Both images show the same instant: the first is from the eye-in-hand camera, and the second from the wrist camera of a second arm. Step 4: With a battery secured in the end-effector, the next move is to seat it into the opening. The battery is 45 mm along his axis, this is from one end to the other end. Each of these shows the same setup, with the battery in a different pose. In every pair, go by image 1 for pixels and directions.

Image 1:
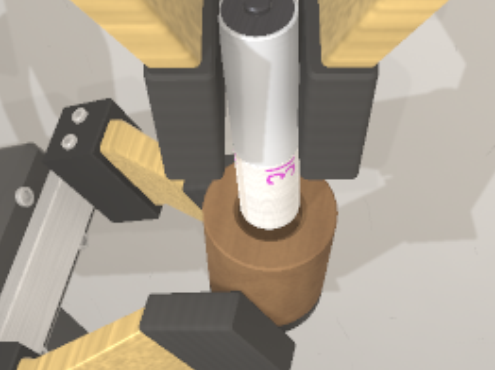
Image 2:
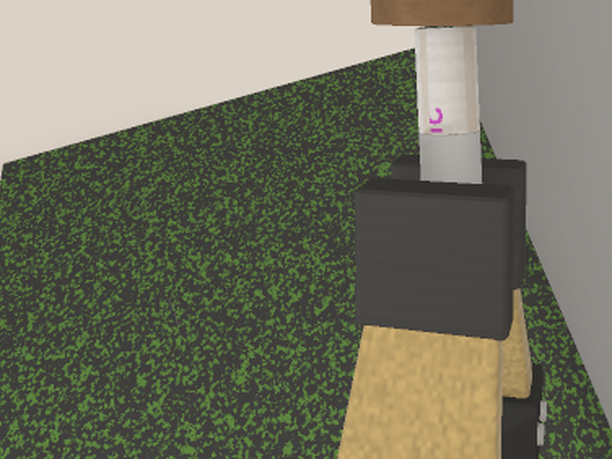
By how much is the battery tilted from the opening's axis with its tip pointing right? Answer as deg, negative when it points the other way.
4
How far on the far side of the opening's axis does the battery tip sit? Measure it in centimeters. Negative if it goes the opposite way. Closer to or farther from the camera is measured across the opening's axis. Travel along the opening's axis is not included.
0.05

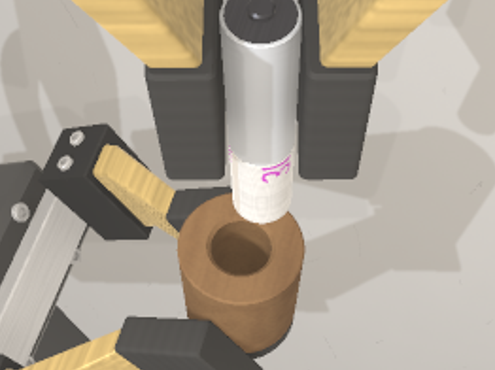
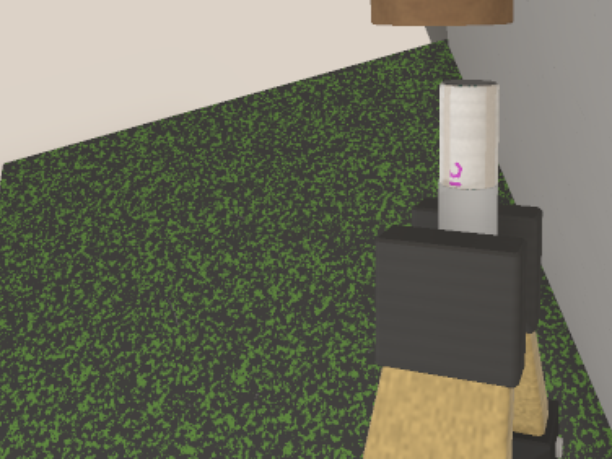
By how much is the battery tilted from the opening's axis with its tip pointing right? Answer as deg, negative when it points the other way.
2
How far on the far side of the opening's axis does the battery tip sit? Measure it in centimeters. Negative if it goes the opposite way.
0.39

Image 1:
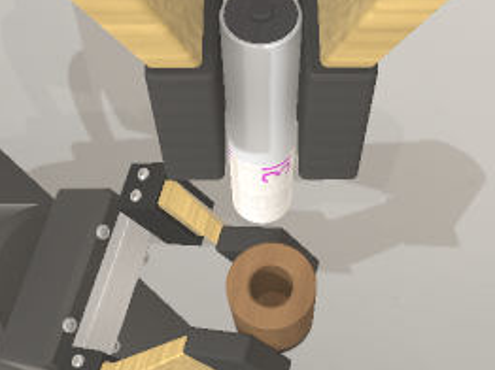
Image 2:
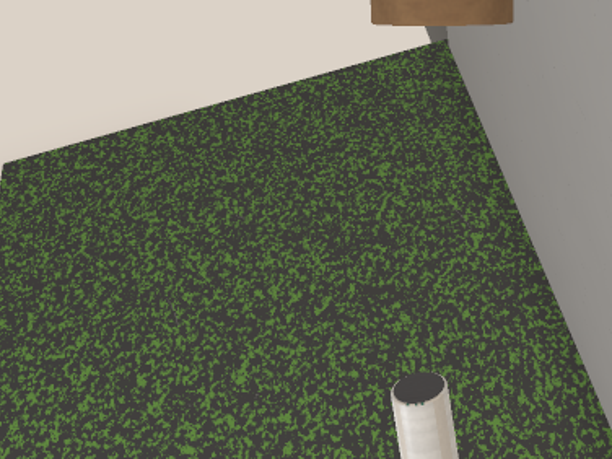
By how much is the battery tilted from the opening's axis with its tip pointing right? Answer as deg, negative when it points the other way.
-2
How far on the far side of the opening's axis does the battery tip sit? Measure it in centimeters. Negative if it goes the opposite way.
-0.50

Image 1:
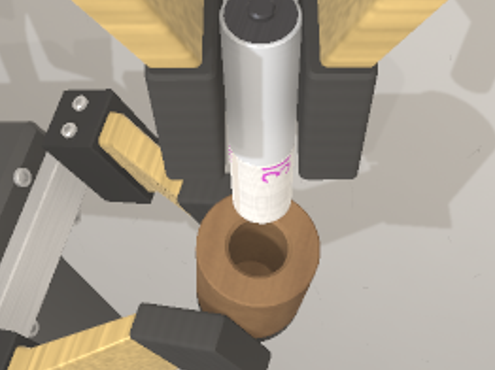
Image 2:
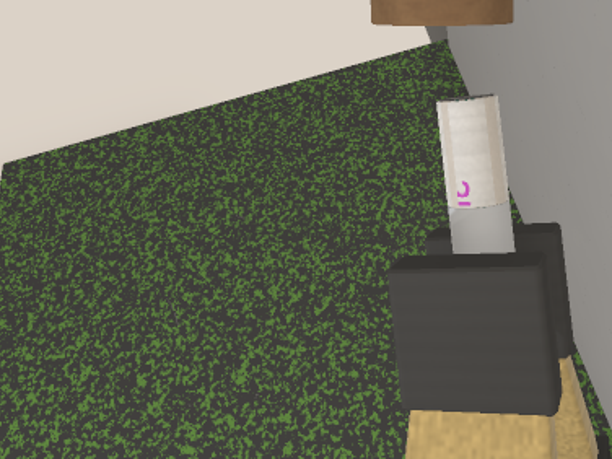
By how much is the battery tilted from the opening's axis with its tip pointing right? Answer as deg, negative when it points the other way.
6
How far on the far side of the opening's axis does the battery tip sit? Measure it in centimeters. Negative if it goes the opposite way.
0.42

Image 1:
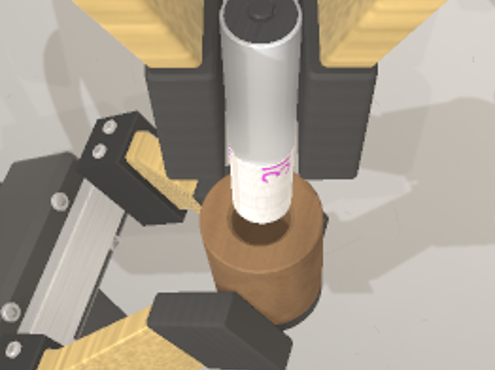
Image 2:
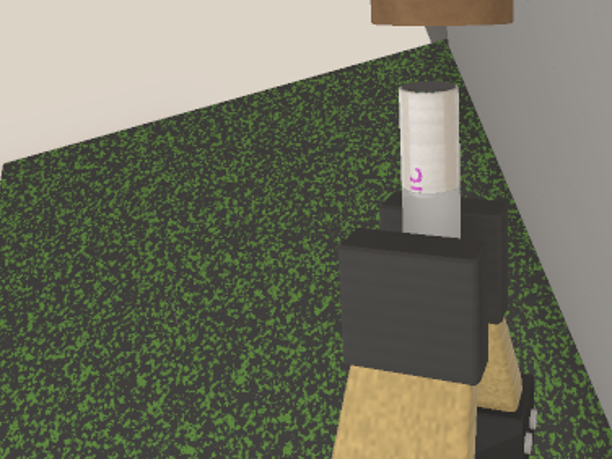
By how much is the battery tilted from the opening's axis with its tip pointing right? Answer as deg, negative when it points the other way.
-3
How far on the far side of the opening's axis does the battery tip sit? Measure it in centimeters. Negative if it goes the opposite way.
-0.30

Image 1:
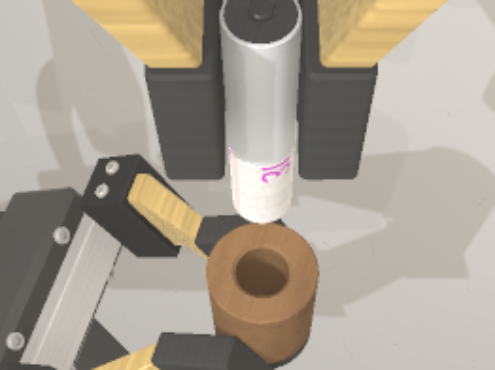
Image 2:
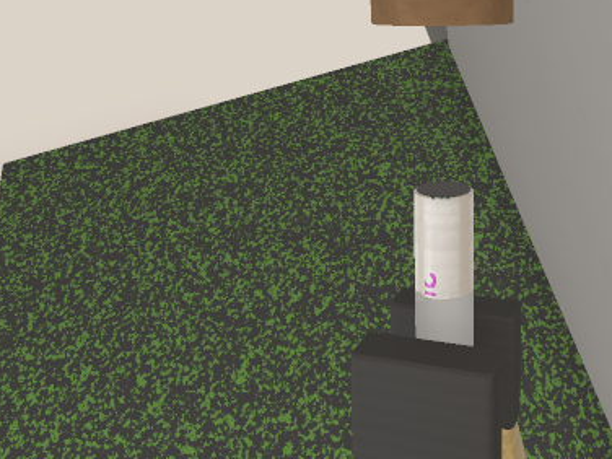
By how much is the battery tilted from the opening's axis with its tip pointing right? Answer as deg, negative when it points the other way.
0
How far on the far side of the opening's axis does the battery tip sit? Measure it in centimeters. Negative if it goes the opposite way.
0.00
